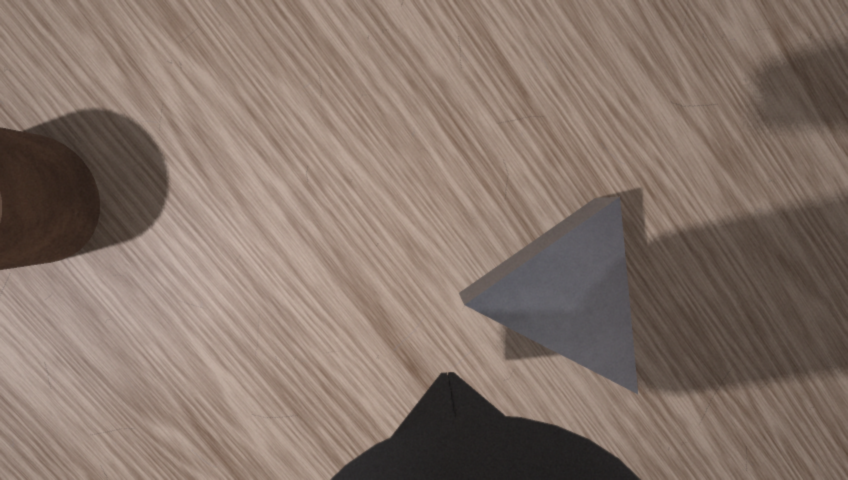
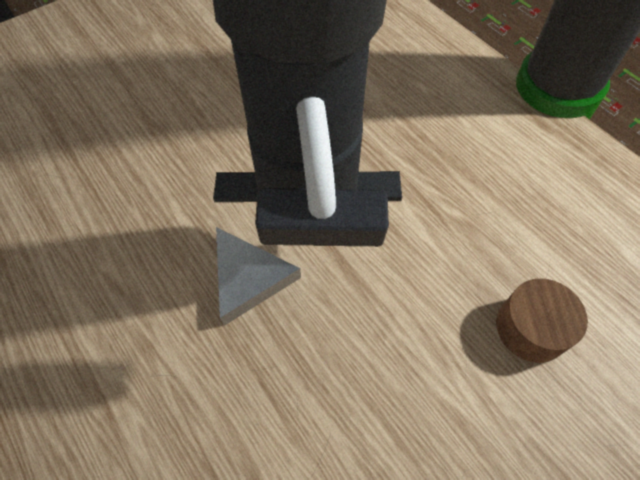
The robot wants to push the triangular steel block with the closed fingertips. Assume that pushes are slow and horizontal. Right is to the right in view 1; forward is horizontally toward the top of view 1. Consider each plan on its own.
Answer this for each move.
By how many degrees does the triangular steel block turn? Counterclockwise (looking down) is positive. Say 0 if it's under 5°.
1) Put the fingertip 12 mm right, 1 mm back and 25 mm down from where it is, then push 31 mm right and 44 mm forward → -41
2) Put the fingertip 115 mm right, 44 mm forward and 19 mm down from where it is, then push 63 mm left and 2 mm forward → 19
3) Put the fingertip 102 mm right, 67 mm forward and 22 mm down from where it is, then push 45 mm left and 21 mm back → 18
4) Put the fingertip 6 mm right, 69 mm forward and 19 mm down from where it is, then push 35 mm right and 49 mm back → 40
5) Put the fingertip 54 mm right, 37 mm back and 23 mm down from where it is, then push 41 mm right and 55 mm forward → 39
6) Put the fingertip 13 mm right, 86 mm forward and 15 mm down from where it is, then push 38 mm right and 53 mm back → 0
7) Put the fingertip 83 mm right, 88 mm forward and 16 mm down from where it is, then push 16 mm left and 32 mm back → 11
